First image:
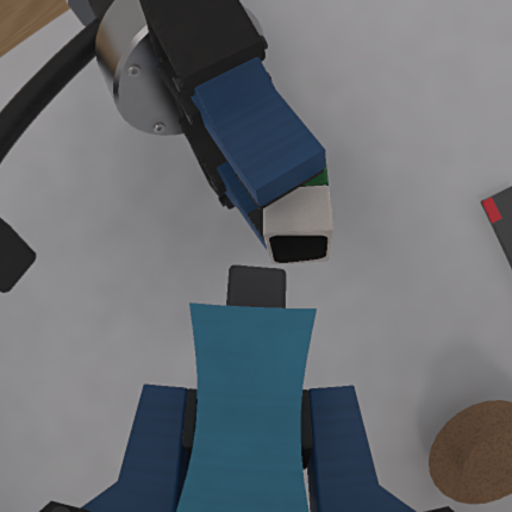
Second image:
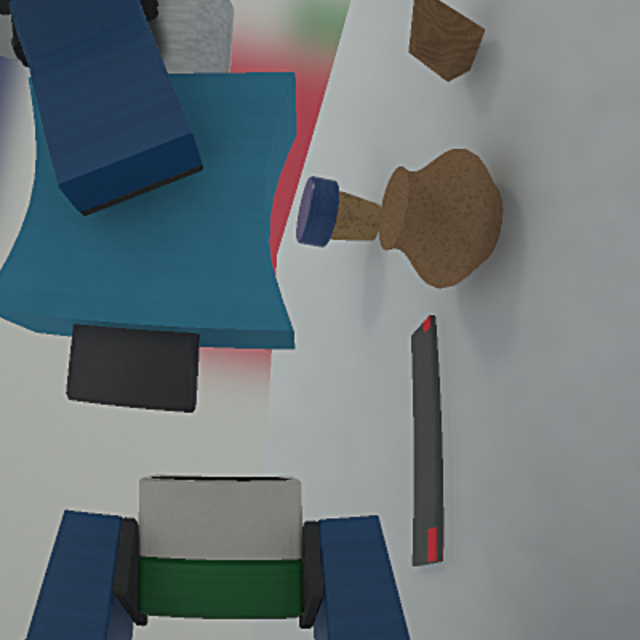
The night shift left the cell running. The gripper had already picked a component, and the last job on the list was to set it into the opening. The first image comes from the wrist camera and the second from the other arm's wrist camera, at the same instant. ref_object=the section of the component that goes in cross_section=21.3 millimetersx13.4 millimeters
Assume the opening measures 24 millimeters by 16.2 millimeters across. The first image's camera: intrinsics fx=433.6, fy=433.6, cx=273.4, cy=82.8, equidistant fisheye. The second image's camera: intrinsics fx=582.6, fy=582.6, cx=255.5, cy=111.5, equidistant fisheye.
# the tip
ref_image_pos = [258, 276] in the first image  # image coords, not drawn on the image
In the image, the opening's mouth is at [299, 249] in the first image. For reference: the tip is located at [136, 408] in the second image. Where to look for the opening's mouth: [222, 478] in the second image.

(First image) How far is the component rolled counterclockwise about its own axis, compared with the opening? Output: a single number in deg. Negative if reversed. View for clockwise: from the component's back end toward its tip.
-5
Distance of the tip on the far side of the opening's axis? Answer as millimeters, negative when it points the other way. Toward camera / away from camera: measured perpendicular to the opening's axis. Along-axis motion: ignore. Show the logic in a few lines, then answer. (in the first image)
The first image: tip at [258, 276], opening at [299, 249]
The second image: tip at [136, 408], opening at [222, 478]
Let g be the gap along the axis, d the offset away from the first image's camera, and s the offset to the right in the first image
s ≈ -11.1 mm
In the first image it looks 6.5 mm out along the axis: 0.94 g + 0.35 d + 0.02 s = 6.5
In the second image it looks -14.1 mm across the axis (right is positive): 1.0 d + 0.09 s = -14.1
Solving: g = 12.0 mm, d = -13.1 mm
So: -13.1
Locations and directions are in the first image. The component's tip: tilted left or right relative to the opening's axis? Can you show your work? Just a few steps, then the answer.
Tip at [258, 276]
50 mm back along its center line: [249, 472]
If it were straight, that would be at [261, 474]
The difference has a component of 12.3 px left
At about 4.52 px/mm, that's 12.3 / 4.52 = 2.7 mm
Its back end leans asin(2.7 / 50) = 3° that way, so its tip points right
So: Right
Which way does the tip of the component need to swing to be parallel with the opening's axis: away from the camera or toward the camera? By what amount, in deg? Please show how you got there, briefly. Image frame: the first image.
Tip at [258, 276]
50 mm back along its center line: [249, 472]
If it were straight, that would be at [261, 474]
The difference has a component of 1.5 px away from the camera
At about 0.68 px/mm, that's 1.5 / 0.68 = 2.2 mm
Its back end leans asin(2.2 / 50) = 3° that way, so its tip points toward the camera
So: Away, 3°
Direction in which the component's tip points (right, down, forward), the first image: [0.03, -0.77, 0.64]
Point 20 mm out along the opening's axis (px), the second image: [222, 372]
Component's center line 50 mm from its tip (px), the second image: [162, 139]
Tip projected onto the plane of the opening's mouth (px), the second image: [134, 477]
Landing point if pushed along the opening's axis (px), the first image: [258, 233]
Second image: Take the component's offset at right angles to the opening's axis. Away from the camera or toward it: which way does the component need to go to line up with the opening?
away
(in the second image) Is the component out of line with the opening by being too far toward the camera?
Yes
